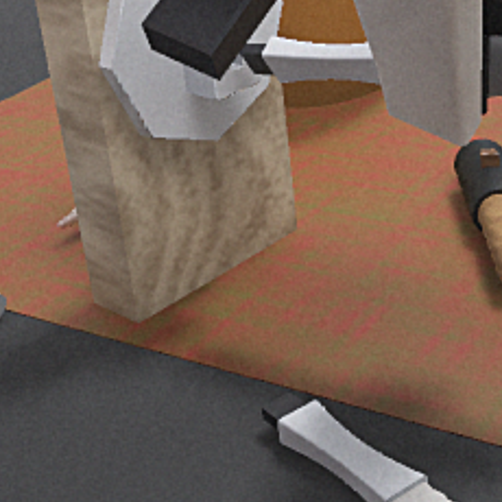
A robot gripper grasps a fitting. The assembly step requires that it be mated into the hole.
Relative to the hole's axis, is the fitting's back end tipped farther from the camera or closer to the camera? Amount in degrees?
farther, 4.3 degrees

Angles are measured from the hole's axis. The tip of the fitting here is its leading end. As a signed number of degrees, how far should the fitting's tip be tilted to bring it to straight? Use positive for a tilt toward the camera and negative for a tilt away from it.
-4.3°

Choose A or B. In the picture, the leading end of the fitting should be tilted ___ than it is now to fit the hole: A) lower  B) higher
B

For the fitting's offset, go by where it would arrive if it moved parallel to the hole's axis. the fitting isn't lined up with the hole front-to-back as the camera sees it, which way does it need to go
forward, toward the camera

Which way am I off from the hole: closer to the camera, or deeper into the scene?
Deeper into the scene.

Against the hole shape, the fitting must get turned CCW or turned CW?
CW

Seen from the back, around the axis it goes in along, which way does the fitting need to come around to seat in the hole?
Clockwise

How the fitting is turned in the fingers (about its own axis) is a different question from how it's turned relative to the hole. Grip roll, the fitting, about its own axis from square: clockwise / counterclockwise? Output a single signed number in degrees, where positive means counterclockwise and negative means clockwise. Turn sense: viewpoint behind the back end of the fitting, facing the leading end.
0.2
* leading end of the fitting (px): (249, 59)
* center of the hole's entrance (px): (236, 51)
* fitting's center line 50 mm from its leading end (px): (446, 65)
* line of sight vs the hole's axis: 45.7 degrees
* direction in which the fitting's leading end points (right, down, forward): [-0.80, -0.08, 0.59]
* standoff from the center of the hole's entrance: 3.3 mm
